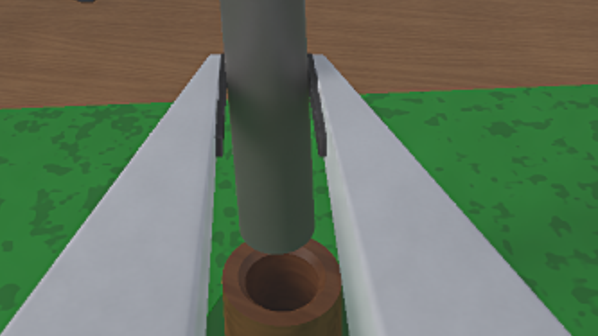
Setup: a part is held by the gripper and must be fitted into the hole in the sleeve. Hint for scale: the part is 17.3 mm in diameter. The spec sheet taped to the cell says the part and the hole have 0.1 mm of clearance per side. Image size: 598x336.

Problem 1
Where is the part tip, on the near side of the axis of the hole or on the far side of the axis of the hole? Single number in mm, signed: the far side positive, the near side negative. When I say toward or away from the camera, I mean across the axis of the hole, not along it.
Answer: -0.3

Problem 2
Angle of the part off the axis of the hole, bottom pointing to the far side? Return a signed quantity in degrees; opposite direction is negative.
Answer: 2

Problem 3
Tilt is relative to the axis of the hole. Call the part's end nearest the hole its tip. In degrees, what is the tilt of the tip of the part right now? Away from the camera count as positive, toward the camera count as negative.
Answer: +2°

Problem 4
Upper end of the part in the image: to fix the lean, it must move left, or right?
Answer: right

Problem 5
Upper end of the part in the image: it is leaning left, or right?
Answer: left

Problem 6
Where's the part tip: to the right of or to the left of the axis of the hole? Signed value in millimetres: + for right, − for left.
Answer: -0.8
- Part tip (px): (277, 230)
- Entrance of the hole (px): (281, 275)
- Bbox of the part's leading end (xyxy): [247, 208, 308, 254]
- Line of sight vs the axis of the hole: 46°
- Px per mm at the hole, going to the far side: 3.3
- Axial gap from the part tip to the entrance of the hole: 13.1 mm
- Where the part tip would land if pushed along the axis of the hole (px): (278, 276)
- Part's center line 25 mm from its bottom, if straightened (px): (275, 137)
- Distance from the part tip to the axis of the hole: 0.8 mm
